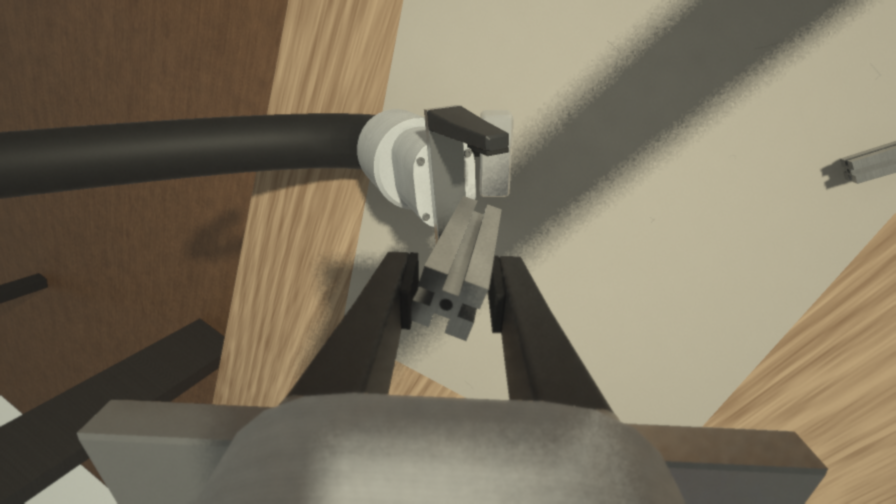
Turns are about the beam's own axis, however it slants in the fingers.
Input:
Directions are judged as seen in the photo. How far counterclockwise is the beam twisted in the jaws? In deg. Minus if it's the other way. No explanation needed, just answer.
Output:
-16

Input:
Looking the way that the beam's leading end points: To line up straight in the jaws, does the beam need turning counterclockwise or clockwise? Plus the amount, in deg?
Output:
16 degrees counterclockwise
